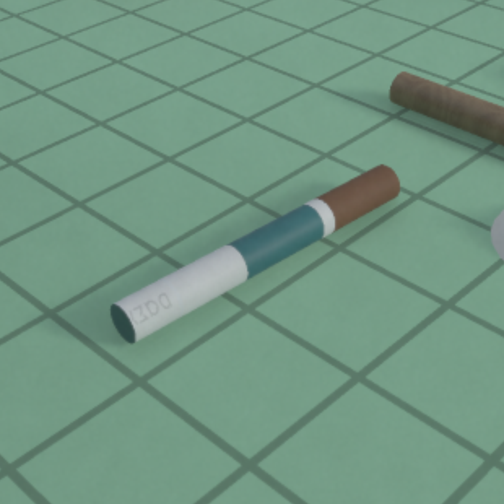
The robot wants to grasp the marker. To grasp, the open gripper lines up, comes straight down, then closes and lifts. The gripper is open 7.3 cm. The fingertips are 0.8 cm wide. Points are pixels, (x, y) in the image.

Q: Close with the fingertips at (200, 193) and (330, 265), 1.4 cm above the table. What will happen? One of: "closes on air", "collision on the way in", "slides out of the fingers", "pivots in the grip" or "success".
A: slides out of the fingers
